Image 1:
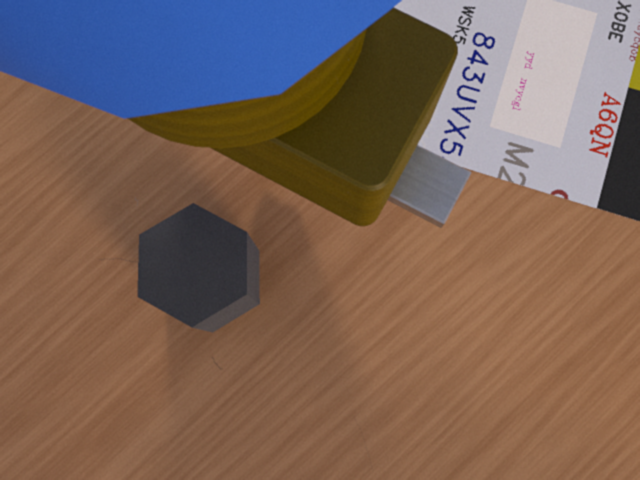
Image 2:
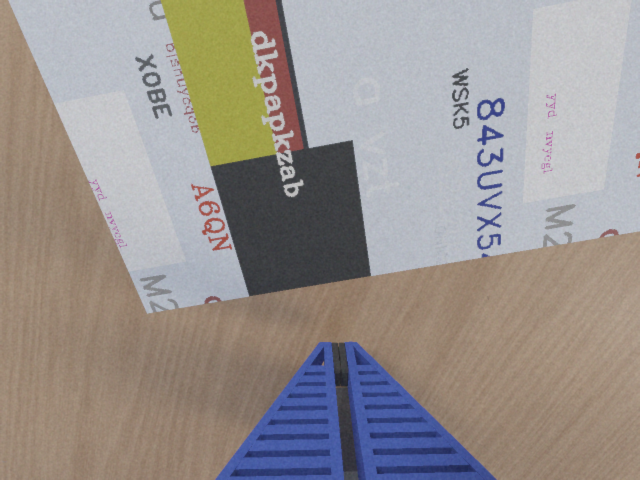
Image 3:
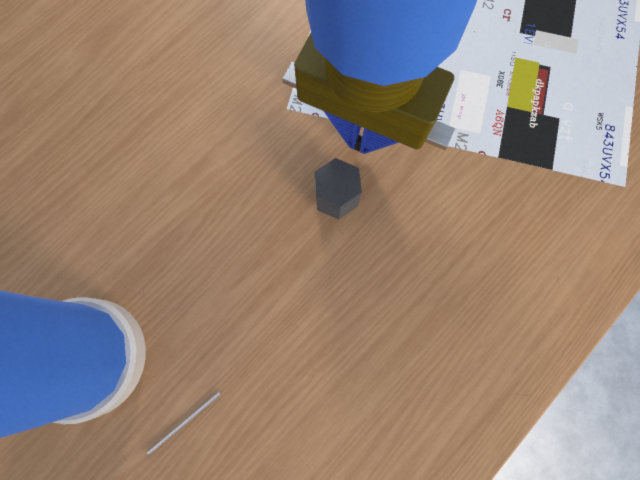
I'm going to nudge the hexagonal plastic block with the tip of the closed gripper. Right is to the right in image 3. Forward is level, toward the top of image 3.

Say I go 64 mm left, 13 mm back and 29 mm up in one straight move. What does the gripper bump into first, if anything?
Nothing
